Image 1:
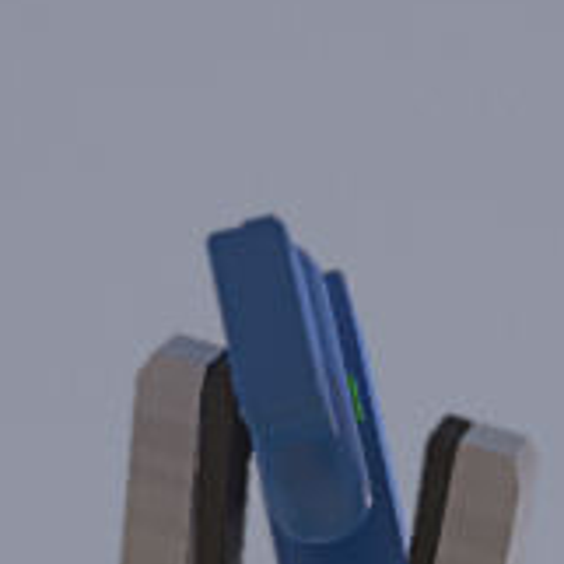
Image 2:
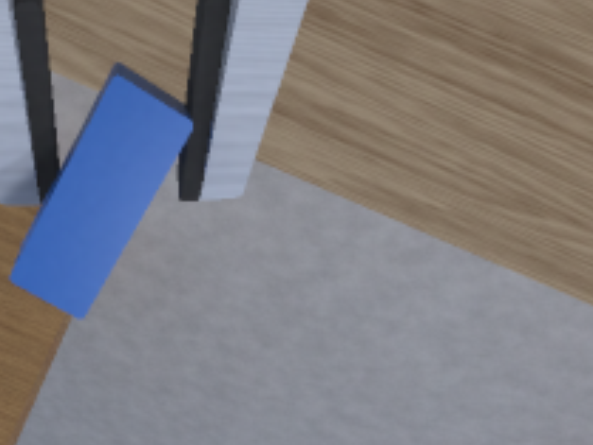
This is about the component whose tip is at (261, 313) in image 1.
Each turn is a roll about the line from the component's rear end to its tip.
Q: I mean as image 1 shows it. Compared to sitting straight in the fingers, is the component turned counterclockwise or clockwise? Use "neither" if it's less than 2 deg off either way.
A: Counterclockwise

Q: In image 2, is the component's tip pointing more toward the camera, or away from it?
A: Away

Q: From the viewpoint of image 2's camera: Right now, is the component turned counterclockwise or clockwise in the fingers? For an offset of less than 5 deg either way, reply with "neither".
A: Clockwise

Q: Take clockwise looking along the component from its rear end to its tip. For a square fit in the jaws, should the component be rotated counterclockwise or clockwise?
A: Counterclockwise
